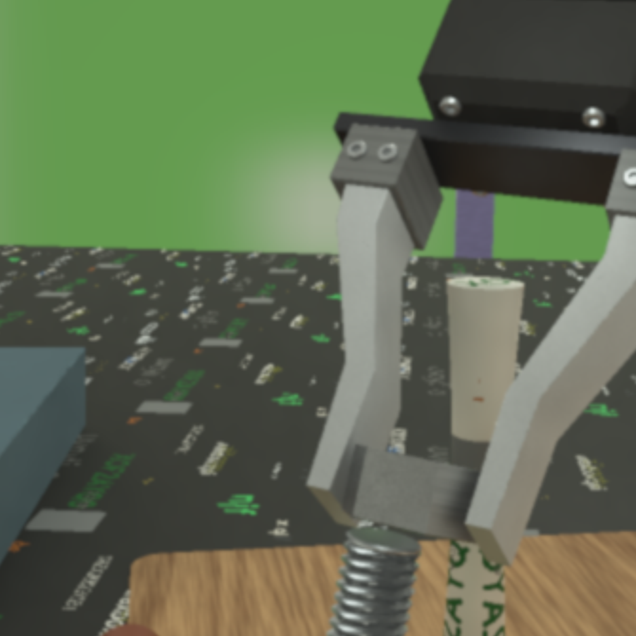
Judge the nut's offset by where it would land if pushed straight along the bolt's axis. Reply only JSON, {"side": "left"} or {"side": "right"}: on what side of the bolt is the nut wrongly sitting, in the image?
{"side": "right"}
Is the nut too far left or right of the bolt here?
right
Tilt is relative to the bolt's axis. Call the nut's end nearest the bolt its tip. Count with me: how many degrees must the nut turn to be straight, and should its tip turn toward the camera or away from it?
9 degrees, away from the camera.
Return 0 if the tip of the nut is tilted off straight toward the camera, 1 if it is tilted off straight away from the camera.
0
